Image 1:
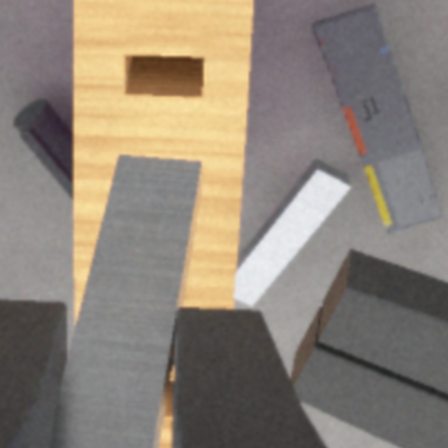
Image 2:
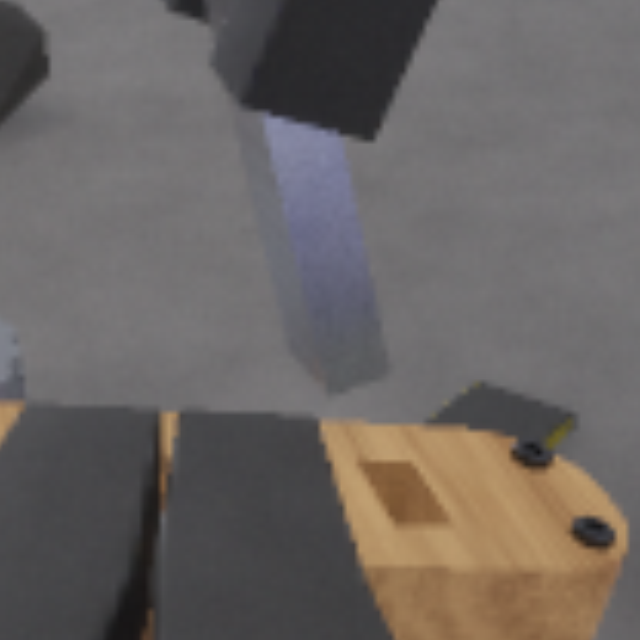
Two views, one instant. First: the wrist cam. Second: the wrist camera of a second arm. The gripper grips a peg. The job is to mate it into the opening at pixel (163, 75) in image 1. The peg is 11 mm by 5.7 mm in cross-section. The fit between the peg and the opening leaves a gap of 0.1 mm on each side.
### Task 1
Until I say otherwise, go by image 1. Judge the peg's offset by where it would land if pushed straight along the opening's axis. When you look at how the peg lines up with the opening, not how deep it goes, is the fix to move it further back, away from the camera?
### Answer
No
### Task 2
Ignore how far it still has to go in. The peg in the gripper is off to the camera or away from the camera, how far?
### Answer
Away from the camera, 9.9 mm.
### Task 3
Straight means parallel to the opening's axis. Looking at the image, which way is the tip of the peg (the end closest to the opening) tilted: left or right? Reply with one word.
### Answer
right
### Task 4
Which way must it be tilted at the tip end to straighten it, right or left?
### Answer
left
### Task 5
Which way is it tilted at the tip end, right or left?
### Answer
right
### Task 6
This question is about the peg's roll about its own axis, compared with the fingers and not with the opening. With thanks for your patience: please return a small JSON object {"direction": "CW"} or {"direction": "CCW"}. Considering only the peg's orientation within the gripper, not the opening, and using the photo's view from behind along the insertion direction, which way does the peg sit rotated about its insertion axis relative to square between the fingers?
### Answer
{"direction": "CCW"}
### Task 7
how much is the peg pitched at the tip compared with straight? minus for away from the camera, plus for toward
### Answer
+25°
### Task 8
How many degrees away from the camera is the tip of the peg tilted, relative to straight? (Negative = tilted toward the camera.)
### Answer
-25°
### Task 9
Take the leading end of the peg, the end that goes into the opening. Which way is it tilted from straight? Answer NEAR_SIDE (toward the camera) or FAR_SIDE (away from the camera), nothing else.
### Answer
NEAR_SIDE
